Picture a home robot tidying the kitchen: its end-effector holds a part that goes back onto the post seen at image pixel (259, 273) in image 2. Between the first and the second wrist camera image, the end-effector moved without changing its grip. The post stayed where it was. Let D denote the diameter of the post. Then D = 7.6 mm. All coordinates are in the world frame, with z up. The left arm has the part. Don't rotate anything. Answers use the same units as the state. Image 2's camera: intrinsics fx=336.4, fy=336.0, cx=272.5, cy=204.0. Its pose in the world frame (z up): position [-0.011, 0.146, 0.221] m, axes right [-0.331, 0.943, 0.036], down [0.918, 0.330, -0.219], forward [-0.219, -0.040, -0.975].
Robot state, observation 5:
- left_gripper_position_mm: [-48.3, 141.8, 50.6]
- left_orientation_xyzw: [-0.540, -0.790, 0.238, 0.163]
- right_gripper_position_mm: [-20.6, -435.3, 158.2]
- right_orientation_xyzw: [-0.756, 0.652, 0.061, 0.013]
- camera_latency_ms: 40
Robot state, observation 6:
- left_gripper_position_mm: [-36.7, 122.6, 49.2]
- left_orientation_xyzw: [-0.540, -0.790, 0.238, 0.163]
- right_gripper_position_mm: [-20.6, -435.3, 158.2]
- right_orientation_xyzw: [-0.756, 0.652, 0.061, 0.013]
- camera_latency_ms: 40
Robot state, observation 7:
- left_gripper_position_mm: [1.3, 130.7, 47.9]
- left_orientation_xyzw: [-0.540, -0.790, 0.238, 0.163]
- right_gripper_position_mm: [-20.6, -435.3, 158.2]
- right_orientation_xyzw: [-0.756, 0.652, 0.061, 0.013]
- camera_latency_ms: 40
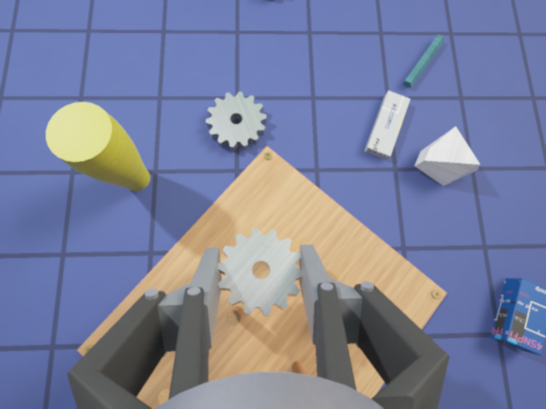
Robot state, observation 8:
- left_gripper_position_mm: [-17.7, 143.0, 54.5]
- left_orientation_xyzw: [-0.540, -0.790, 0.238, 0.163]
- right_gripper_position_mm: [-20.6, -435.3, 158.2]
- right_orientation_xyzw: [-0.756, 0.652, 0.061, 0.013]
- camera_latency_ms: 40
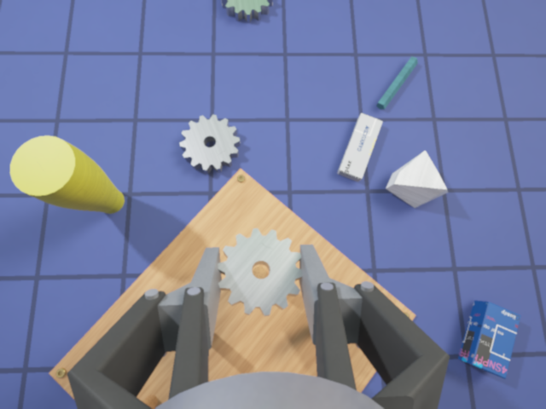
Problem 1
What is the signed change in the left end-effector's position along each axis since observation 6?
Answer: [19.0, 20.4, 5.3]
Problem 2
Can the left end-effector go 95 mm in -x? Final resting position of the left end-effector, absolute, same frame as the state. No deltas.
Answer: [-112.7, 143.0, 54.5]
